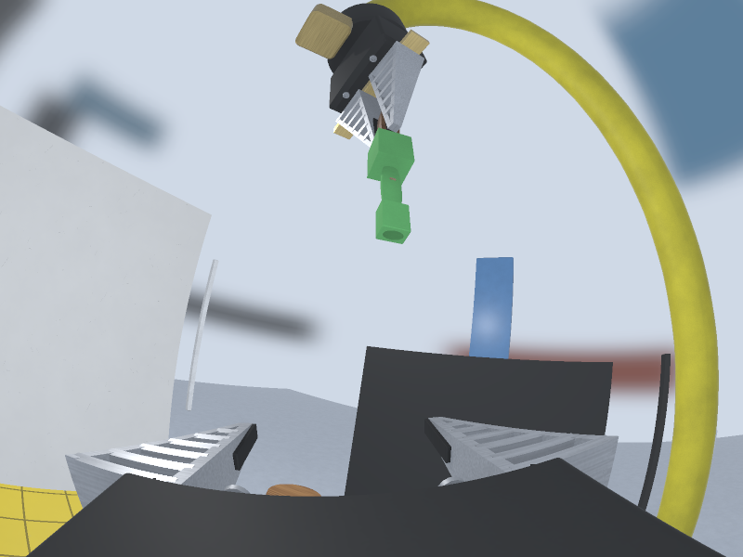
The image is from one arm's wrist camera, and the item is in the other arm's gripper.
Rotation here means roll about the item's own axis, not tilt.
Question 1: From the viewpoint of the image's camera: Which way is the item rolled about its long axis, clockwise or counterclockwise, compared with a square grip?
counterclockwise
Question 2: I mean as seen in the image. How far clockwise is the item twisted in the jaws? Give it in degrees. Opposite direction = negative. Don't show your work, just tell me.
-15.9
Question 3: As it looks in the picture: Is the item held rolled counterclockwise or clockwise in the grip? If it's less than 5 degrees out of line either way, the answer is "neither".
counterclockwise
